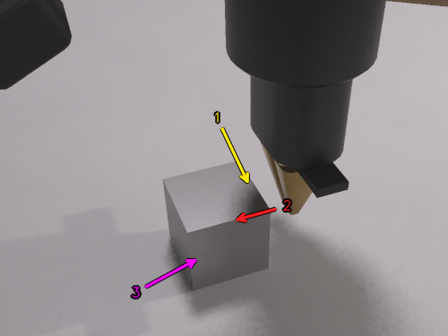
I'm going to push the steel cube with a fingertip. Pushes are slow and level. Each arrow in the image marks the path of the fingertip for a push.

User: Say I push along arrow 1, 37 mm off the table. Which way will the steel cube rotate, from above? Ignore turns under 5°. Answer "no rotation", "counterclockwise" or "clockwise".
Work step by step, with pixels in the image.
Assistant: The push goes from (222, 128) to (247, 181).
In the image, it goes mostly down.
The center of mass is at (216, 224). Projected to the push's height, it's at (215, 206).
The push's line passes right of the center of mass.
Pushing down, right of the center of mass, turns it clockwise.
Answer: clockwise
